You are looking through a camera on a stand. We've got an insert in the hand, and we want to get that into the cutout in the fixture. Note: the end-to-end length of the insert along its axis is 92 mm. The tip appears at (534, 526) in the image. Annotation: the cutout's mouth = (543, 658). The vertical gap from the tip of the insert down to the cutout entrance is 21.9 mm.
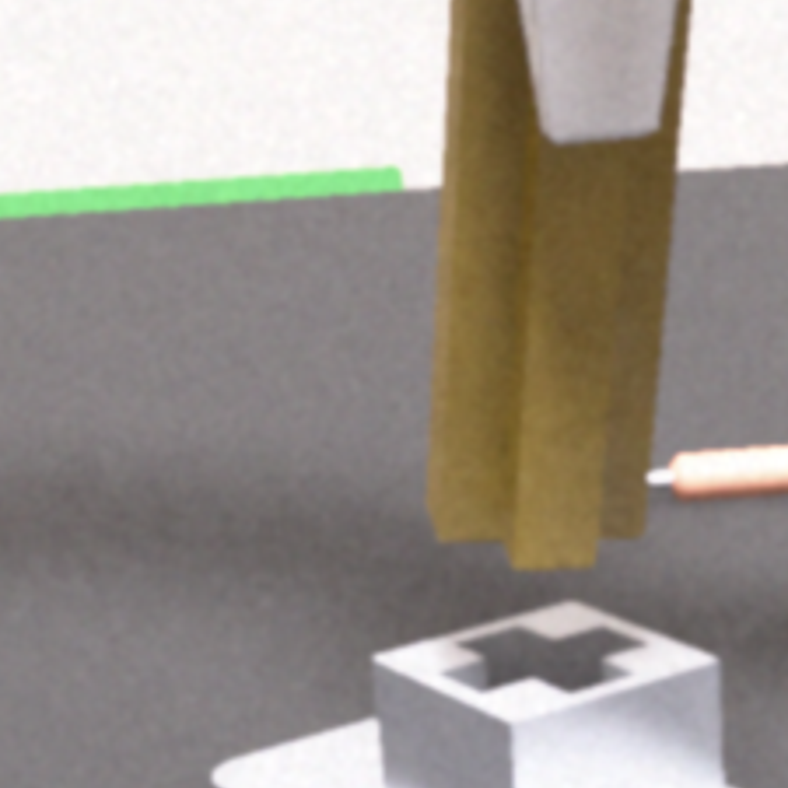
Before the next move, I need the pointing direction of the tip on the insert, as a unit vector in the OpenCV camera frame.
[-0.06, 0.82, 0.57]
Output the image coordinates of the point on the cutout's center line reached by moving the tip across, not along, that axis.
(535, 526)
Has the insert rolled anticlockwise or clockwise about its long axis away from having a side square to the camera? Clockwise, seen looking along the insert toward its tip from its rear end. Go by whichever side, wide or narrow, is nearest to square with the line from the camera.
Anticlockwise
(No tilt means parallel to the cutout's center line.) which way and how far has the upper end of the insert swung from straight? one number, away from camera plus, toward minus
-9°
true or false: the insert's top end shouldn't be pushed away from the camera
false
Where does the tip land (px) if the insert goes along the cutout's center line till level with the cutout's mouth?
(542, 658)
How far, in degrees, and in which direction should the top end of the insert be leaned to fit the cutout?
7° to the left
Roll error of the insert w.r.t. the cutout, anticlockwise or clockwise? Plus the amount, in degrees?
25° clockwise
